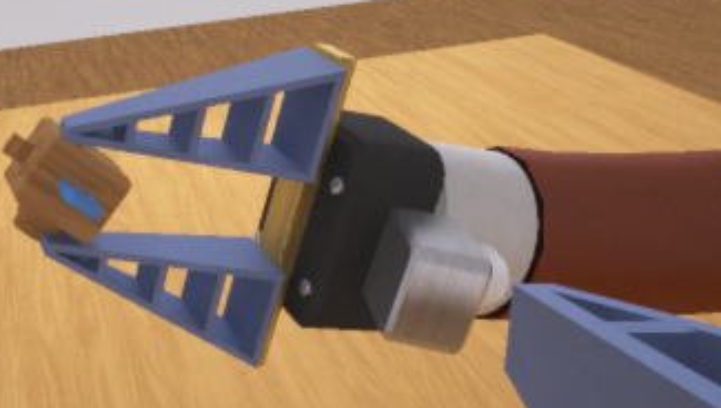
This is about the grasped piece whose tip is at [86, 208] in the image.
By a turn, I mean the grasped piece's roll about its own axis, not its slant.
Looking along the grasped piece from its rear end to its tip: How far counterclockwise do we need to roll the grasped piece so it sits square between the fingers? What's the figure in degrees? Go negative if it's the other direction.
-26
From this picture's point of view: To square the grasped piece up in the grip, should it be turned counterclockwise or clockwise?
counterclockwise
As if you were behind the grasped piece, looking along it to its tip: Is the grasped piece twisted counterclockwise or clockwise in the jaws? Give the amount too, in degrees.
counterclockwise, 26°
